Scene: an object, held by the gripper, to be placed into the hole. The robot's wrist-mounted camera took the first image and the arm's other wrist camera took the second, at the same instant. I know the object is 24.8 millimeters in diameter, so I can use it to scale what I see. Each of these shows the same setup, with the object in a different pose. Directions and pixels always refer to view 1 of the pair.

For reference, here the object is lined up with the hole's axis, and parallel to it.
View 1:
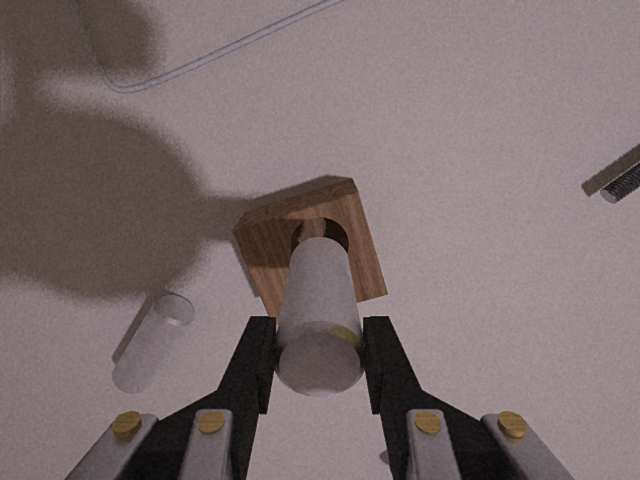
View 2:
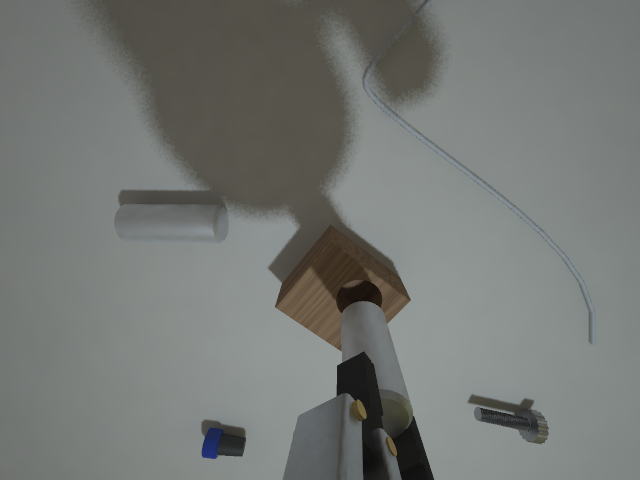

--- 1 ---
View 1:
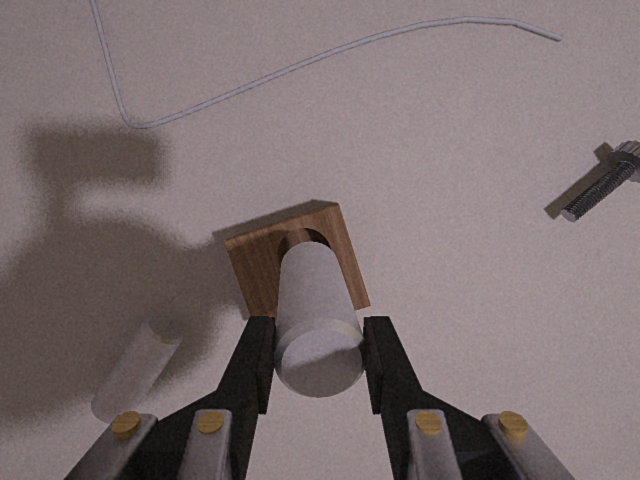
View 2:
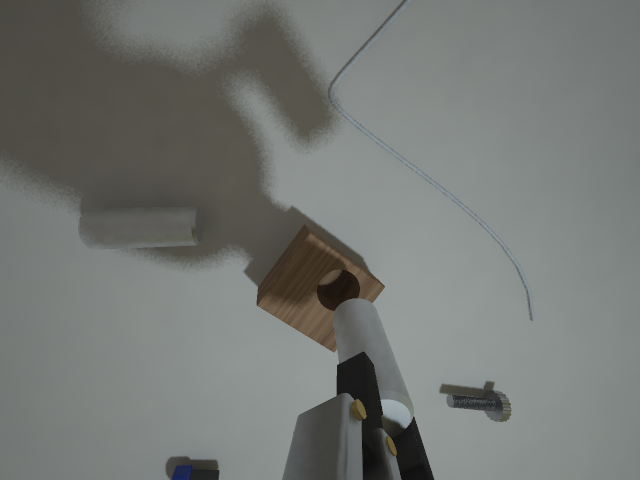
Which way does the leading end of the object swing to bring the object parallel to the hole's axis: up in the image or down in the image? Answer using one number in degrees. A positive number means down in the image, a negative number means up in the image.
11
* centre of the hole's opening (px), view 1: (304, 254)
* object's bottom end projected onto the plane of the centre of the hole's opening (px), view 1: (311, 254)
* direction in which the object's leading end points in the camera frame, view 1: [-0.08, -0.30, 0.95]

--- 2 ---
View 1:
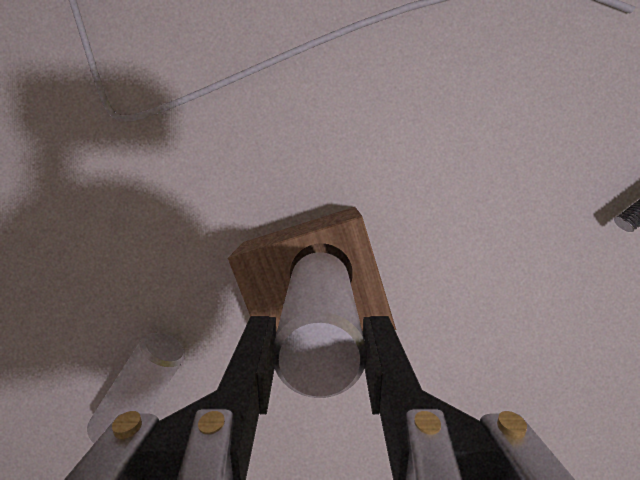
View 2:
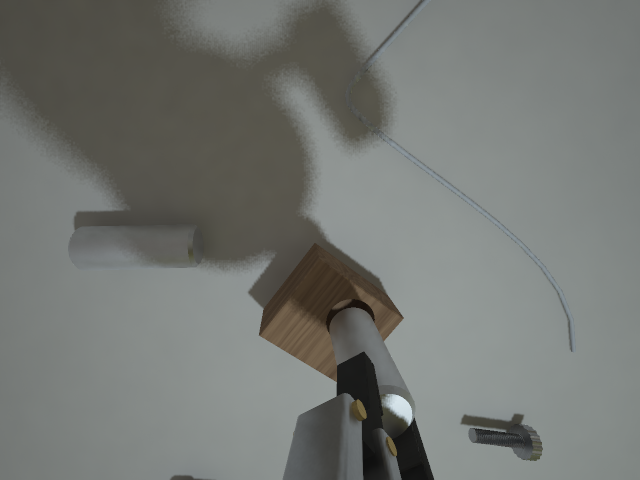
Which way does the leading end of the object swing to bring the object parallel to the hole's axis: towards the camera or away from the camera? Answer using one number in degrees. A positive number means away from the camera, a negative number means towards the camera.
0
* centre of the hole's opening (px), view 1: (321, 273)
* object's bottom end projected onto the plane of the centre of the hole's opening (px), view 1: (319, 275)
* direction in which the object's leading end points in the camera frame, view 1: [0.00, -0.20, 0.98]

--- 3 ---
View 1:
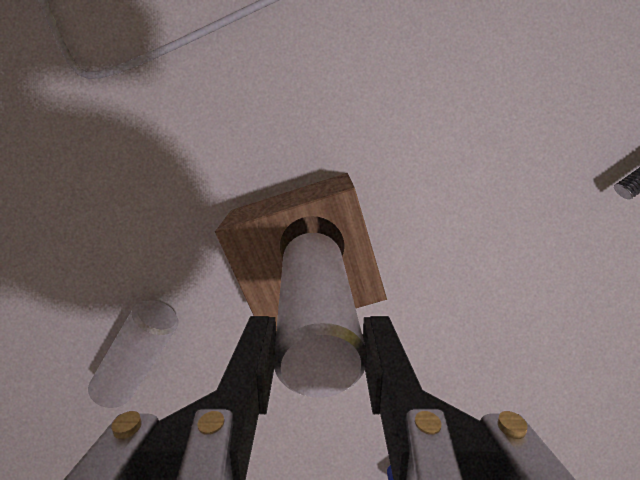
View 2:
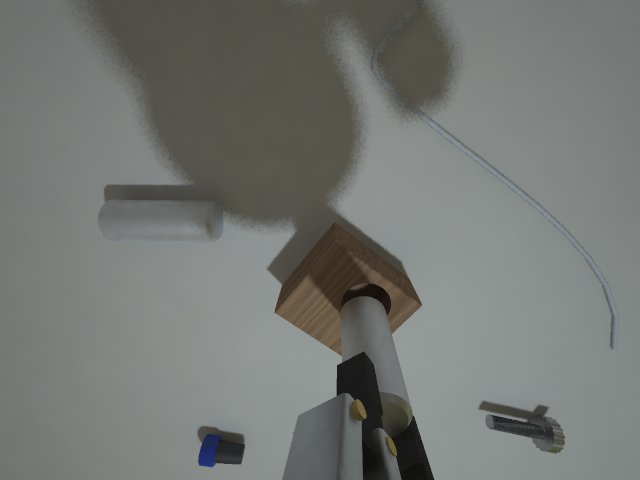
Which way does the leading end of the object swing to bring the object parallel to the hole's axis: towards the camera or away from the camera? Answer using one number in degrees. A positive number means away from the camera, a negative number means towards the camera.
2
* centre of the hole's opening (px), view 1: (312, 246)
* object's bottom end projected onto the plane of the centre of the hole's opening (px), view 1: (312, 252)
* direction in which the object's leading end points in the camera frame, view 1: [-0.06, -0.38, 0.92]
